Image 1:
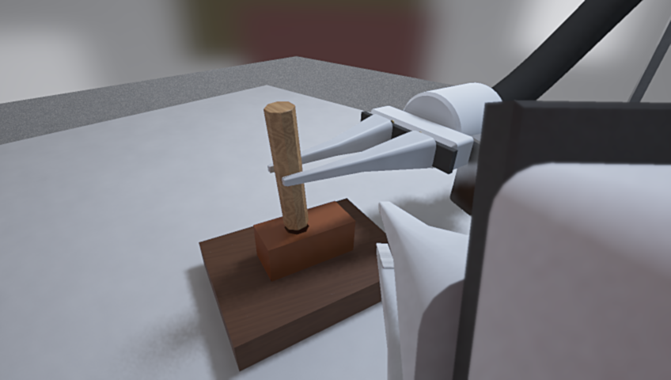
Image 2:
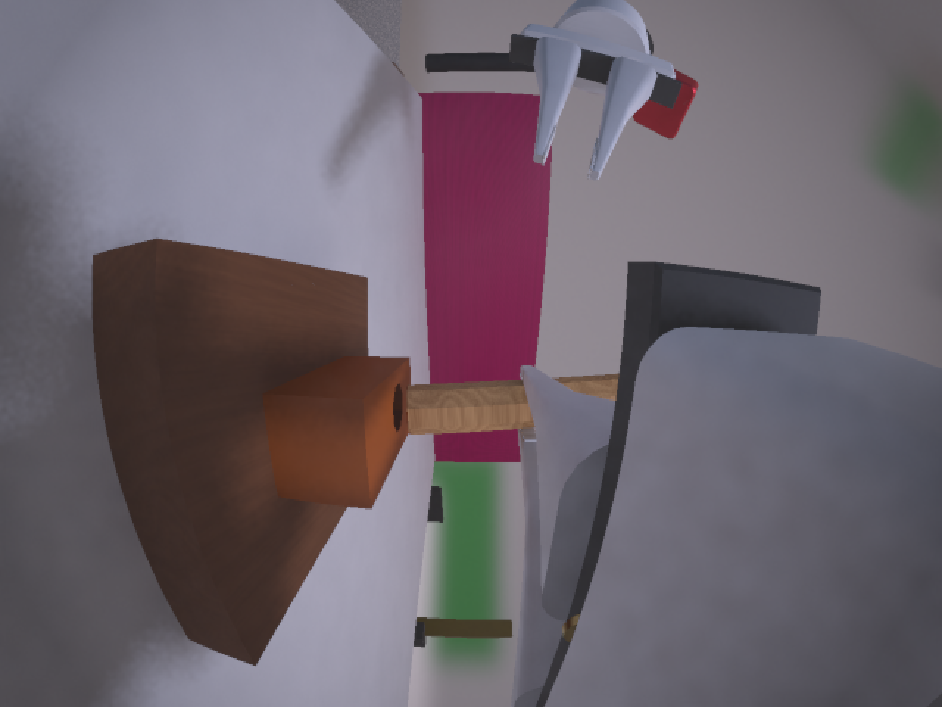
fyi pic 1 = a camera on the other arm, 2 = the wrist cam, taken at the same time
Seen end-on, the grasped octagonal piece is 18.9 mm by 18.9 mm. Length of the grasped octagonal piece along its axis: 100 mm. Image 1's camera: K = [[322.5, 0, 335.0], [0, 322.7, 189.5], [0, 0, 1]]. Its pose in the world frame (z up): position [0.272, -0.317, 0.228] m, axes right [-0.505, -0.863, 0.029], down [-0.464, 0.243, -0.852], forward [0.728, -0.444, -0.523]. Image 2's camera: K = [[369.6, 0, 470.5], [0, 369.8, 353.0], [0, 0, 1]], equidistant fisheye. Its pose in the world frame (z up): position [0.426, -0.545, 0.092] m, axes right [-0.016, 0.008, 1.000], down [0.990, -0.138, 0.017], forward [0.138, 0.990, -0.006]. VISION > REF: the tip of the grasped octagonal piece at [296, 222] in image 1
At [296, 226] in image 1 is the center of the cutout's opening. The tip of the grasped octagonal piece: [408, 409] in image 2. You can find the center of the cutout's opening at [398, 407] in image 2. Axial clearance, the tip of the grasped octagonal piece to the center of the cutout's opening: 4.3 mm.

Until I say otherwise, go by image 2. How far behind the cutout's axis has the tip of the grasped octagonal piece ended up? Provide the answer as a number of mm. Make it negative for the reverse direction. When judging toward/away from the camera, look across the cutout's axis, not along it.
0.2

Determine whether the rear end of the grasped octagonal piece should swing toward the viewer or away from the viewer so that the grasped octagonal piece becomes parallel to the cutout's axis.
Toward

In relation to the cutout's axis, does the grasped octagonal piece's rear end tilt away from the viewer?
Yes

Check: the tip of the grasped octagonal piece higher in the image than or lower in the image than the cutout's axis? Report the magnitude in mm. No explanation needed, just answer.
Lower, 0.8 mm

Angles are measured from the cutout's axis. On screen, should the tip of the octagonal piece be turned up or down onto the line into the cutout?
up

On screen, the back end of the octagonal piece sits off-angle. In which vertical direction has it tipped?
Up
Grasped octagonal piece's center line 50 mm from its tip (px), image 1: [288, 171]
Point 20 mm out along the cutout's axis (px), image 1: [296, 206]
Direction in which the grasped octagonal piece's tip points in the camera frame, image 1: [0.04, 0.80, 0.60]
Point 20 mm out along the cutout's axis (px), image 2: [446, 409]
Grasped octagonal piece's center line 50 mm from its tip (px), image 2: [528, 403]
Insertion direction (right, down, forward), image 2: [-1.00, -0.02, 0.01]
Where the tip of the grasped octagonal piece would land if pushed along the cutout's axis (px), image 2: [398, 409]
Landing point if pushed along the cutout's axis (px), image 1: [296, 226]
